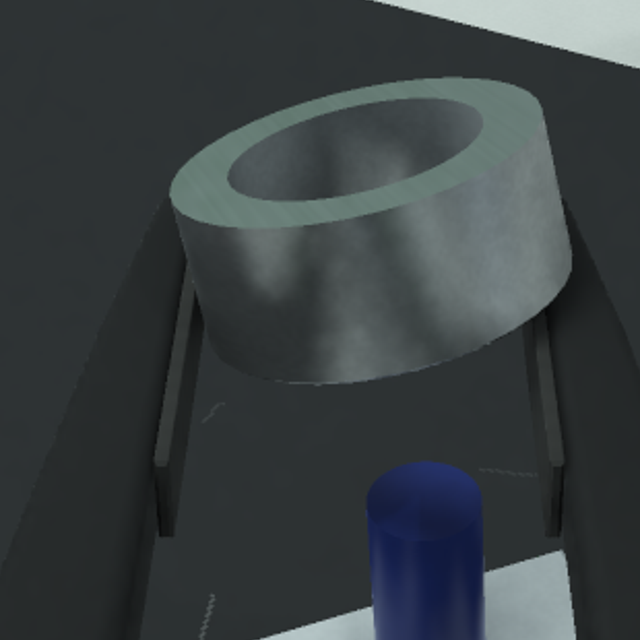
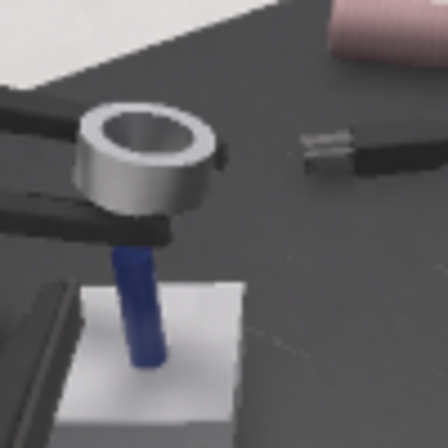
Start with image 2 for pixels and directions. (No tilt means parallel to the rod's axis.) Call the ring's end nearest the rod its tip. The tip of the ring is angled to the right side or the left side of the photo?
It is angled to the left side.
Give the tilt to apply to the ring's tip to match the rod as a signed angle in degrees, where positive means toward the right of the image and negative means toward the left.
+14.5°
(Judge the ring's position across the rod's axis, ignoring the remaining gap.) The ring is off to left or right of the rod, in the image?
Right
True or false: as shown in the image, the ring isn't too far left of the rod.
True
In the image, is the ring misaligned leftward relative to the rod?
No
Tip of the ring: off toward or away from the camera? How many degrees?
Toward, 2.8°
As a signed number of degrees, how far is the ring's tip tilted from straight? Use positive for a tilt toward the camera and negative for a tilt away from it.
+2.8°
